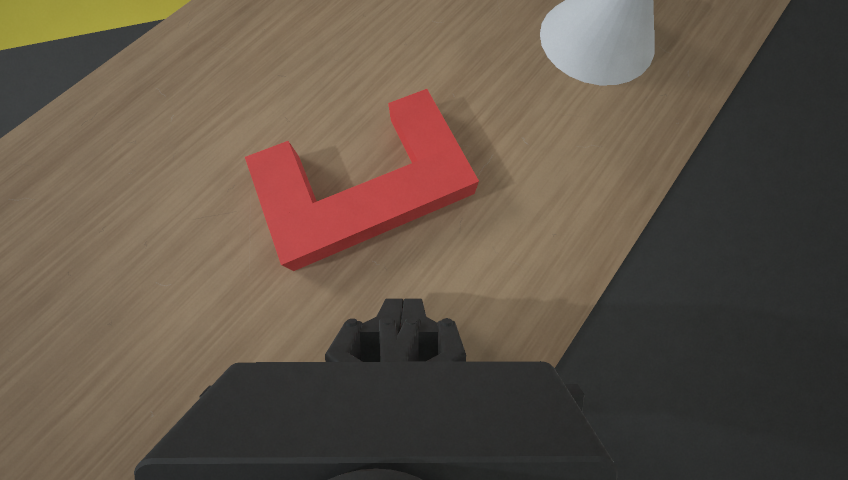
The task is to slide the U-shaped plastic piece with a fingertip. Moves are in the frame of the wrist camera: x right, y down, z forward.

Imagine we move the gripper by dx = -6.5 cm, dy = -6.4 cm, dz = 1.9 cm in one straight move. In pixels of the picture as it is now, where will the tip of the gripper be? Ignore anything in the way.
(294, 201)

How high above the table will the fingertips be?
1.0 cm

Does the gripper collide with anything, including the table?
Yes.
